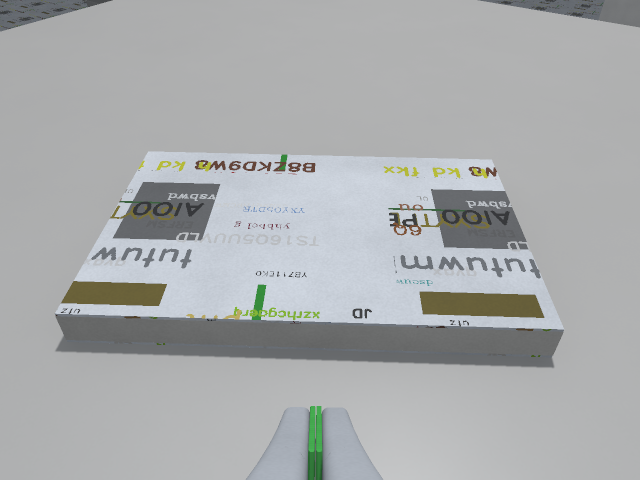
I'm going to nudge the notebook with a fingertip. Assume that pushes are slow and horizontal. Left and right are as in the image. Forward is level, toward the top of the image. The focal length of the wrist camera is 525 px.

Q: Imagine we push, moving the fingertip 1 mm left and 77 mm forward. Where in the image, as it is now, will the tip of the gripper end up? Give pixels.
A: (315, 229)

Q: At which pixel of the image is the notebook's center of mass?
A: (313, 235)

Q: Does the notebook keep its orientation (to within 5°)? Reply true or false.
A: true
